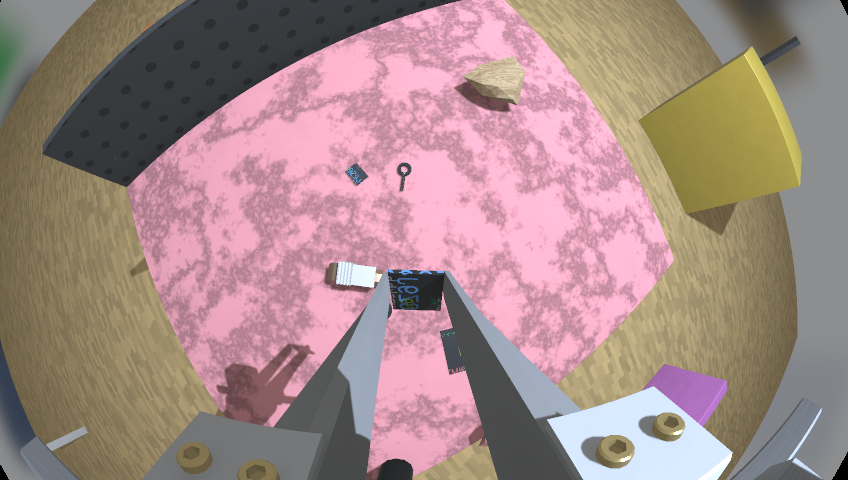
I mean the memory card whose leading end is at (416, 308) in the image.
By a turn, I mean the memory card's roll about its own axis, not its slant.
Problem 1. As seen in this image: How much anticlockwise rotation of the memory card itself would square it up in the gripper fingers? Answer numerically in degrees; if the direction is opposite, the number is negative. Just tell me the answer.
5

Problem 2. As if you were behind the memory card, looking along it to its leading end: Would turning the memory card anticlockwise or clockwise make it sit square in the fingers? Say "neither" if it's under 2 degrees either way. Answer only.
Anticlockwise
